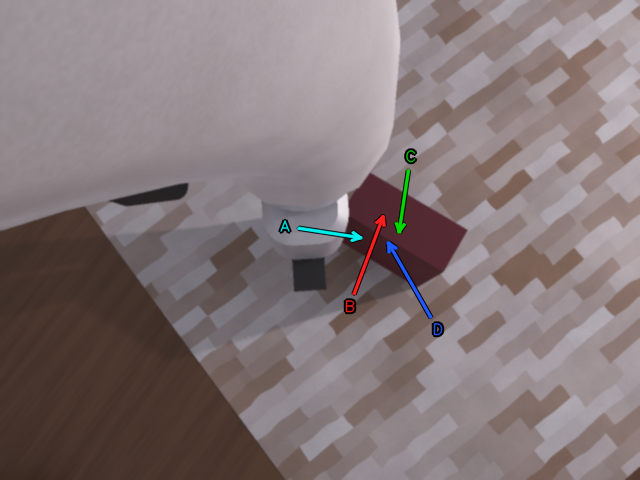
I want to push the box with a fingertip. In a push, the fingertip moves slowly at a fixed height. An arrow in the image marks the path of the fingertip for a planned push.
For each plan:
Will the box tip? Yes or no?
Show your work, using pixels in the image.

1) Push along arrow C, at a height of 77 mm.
Center of mass: [394, 234]
Path: [408, 170] to [399, 231]
The push is 77 mm up, and the edge of the base is 16 mm past the center of mass.
Tipping takes table friction over about 0.2, and most tables have more.
Answer: Yes
